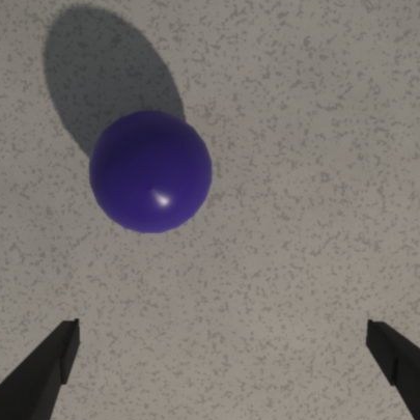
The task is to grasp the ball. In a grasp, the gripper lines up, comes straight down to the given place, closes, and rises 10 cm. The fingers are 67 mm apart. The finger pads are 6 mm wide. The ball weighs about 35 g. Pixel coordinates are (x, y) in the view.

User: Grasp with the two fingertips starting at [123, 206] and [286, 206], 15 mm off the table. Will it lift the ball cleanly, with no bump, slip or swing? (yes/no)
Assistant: no
